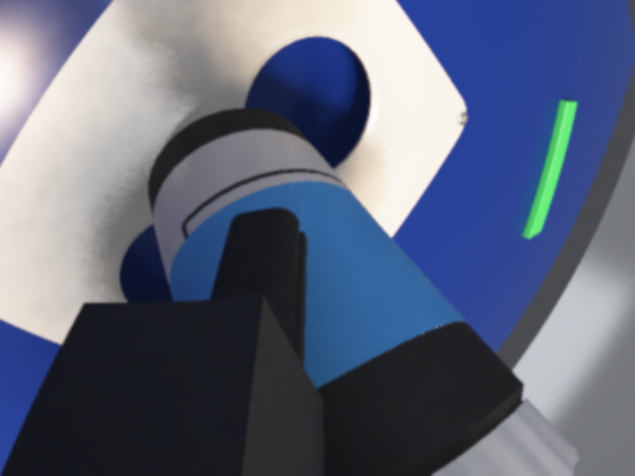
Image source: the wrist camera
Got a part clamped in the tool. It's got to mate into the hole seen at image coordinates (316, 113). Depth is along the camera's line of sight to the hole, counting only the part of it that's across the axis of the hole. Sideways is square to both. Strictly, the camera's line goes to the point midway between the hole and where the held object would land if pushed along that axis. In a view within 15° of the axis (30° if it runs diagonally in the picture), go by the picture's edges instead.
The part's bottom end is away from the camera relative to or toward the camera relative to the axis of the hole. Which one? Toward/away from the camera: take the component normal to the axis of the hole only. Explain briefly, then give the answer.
Leading end at [230, 178], hole at [316, 113]
Gap along the axis ≈ 6.8 mm
Pushed straight in, it lands at [221, 168]
Its miss has a component of 44.1 px toward the camera
Scale that way ≈ 3.08 px/mm
Offset = 44.1 / 3.08 = 14.3 mm
Answer: Toward
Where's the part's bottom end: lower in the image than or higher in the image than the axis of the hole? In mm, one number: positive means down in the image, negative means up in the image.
27.8
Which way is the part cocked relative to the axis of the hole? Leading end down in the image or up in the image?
Up
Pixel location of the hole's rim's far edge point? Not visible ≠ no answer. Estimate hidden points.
[358, 149]
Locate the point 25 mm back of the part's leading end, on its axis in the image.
[267, 250]
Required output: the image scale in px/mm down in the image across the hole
3.5
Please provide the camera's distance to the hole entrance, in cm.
11.3 cm
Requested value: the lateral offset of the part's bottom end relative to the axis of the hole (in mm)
31.2
